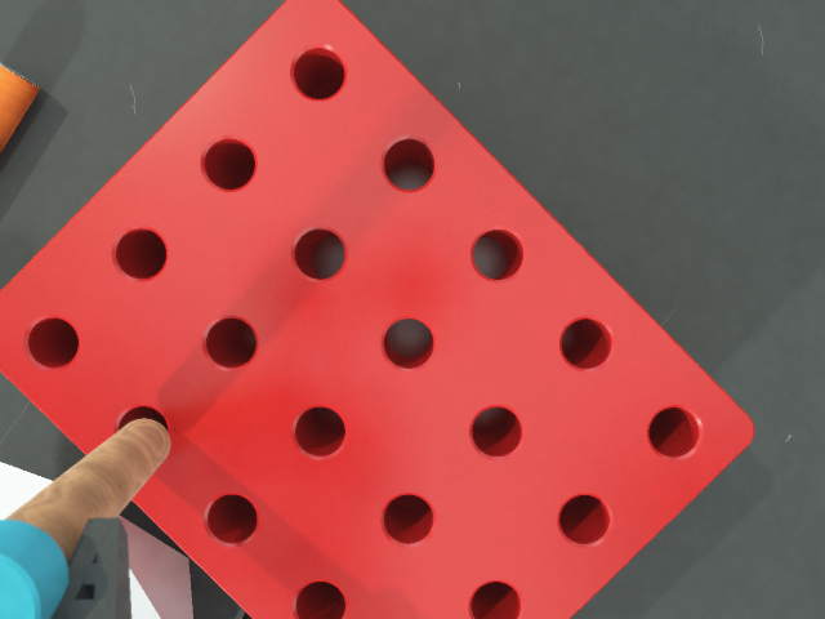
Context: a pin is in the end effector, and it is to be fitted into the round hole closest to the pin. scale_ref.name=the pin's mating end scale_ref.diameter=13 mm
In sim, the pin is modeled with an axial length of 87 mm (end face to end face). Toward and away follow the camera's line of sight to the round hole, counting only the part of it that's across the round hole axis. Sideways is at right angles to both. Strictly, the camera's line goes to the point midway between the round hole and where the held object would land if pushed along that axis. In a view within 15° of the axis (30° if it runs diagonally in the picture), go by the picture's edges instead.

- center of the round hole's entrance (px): [142, 431]
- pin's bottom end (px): [143, 444]
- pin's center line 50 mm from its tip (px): [72, 512]
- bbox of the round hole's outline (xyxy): [117, 407, 167, 456]
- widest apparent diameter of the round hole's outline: 51 px
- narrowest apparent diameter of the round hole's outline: 49 px
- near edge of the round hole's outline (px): [163, 419]
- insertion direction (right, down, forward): [0.00, -0.03, 1.00]
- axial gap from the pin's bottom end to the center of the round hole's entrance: 0.60 cm
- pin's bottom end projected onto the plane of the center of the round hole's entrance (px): [153, 438]
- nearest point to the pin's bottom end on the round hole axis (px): [132, 437]
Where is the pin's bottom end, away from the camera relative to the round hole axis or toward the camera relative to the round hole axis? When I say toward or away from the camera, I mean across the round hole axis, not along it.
toward
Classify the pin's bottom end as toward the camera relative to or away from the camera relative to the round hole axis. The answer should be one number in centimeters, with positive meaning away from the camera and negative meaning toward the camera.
-0.16
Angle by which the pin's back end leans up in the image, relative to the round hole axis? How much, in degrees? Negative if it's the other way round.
-5
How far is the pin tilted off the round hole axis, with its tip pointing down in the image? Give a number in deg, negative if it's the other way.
-5
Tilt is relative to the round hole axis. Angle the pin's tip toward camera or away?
toward
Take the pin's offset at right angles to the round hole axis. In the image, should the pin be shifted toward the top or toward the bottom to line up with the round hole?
Toward the top
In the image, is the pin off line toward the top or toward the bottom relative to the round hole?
Toward the bottom
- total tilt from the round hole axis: 9 degrees
